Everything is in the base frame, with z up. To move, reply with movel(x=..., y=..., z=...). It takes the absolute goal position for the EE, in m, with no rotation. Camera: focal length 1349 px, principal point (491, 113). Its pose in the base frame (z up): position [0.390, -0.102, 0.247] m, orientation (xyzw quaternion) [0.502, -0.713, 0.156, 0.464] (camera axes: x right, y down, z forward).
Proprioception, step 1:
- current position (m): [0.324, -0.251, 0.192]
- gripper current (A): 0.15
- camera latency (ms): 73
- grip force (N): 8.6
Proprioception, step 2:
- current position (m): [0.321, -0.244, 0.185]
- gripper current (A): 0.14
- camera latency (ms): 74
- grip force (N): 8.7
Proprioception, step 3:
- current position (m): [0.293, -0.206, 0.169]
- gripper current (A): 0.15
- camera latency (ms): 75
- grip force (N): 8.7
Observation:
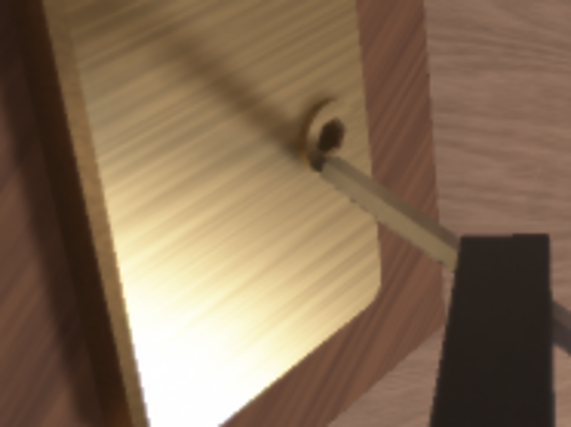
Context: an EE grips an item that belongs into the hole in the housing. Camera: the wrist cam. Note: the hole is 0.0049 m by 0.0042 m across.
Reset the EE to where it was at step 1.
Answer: movel(x=0.324, y=-0.251, z=0.192)
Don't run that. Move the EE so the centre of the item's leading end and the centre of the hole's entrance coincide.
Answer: movel(x=0.297, y=-0.207, z=0.168)
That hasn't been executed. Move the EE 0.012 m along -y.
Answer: movel(x=0.293, y=-0.218, z=0.169)
